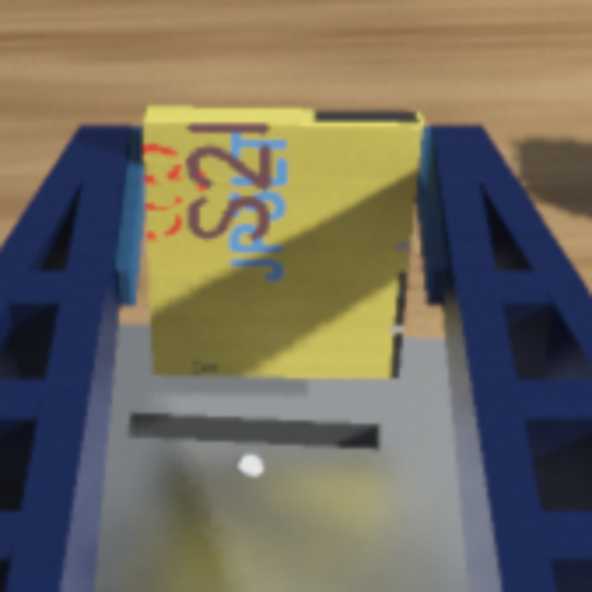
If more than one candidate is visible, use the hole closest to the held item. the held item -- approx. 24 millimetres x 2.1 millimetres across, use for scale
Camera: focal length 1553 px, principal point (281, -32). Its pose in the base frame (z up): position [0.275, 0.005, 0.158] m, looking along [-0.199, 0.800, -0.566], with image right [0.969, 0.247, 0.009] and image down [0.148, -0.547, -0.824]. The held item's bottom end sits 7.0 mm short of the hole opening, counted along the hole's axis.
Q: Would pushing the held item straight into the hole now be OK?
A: No. Twist the held item 3° clockwise, as seen from its upper end. Move the held item 2.2 mm left and 1.6 mm towards the camera. Then guide it straight in.
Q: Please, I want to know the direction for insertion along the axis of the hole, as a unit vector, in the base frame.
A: [0.00, 0.00, -1.00]
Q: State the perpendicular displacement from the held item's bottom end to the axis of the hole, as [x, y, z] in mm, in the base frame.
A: [-1.7, -2.1, 0.0]
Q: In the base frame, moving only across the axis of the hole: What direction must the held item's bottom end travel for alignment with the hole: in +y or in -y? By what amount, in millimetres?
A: 2.1 mm -y
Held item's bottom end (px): (275, 370)
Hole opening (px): (253, 430)
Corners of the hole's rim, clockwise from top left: (131, 412), (379, 424), (379, 449), (126, 437)
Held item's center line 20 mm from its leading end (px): (280, 218)
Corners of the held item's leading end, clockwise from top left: (153, 360), (397, 363), (399, 380), (152, 376)
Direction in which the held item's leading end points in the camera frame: [-0.02, 0.83, 0.55]
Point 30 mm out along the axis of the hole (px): (253, 208)
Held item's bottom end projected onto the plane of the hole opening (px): (275, 417)
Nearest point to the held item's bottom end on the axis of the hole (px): (253, 383)
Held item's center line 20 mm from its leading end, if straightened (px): (277, 220)
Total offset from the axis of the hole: 2.7 mm
